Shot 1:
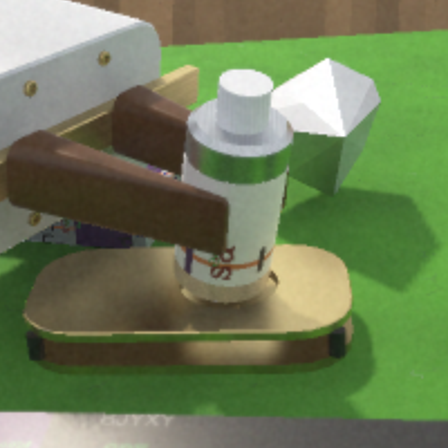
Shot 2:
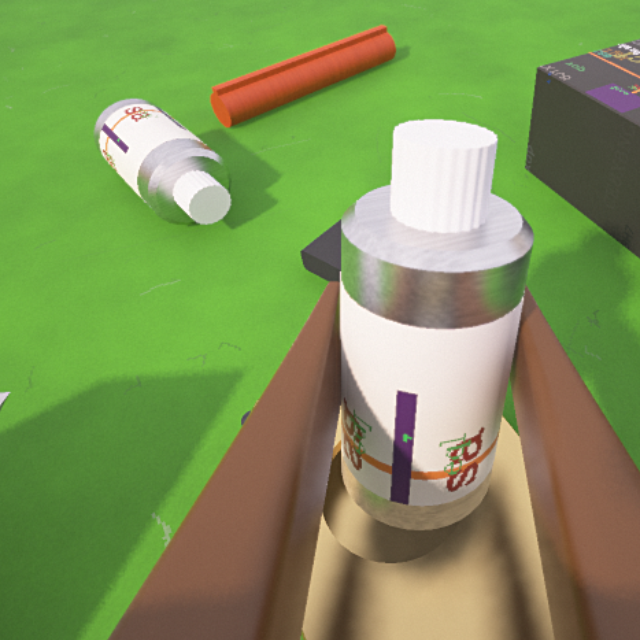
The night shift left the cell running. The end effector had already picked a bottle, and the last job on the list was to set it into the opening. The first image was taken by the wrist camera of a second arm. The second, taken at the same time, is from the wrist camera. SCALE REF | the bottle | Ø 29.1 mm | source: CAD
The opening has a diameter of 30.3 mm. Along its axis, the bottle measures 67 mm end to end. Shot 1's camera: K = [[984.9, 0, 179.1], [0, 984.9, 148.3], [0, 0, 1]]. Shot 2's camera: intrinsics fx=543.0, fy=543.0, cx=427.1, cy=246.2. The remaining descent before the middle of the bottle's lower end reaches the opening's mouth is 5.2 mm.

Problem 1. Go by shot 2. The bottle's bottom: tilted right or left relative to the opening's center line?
left
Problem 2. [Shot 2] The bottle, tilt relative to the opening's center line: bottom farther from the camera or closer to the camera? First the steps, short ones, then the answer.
Bottom at (416, 468)
50 mm back along its center line: (436, 242)
If it were straight, that would be at (404, 292)
The difference has a component of 55.5 px farther from the camera
At about 4.77 px/mm, that's 55.5 / 4.77 = 11.6 mm
Its tail end leans asin(11.6 / 50) = 13° that way, so its bottom points closer to the camera
=> closer
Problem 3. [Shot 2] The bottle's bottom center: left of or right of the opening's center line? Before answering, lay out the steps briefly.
Bottom at (416, 468), opening at (394, 481)
Gap along the axis ≈ 5.2 mm
Pushed straight in, it lands at (416, 480)
Its miss has a component of 22.2 px right
Scale that way ≈ 4.94 px/mm
Offset = 22.2 / 4.94 = 4.5 mm
=> right
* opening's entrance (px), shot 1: (229, 283)
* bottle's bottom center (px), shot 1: (220, 274)
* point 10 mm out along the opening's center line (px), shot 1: (227, 254)
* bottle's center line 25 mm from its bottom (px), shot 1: (229, 208)
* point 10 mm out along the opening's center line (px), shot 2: (391, 457)
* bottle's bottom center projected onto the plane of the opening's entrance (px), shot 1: (221, 289)
